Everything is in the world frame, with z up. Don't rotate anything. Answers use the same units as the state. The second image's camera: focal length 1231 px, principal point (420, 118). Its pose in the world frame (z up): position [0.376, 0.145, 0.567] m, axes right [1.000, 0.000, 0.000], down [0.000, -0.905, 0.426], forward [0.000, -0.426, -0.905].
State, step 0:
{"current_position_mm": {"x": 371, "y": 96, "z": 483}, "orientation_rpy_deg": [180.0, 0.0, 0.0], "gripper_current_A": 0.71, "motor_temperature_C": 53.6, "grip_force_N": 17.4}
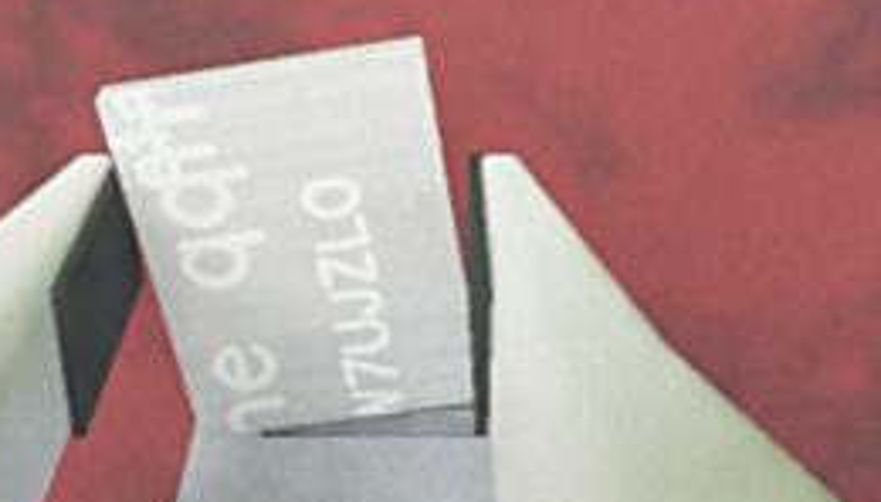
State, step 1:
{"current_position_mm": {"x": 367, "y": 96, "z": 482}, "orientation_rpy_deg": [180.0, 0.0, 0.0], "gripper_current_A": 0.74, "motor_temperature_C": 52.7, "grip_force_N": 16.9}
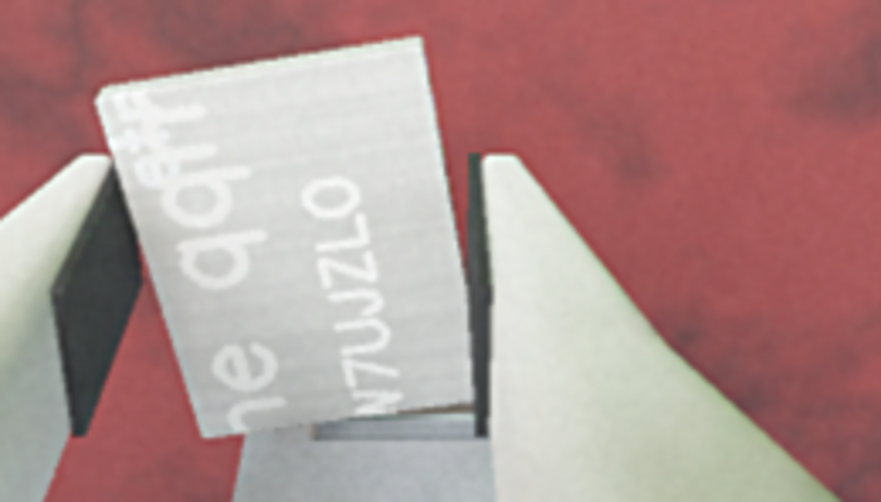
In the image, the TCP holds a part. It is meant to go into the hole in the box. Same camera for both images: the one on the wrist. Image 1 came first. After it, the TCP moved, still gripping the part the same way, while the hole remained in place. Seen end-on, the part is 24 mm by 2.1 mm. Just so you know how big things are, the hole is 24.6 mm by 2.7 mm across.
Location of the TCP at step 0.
{"x": 371, "y": 96, "z": 483}
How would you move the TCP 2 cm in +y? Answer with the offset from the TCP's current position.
{"x": 0, "y": 20, "z": 0}
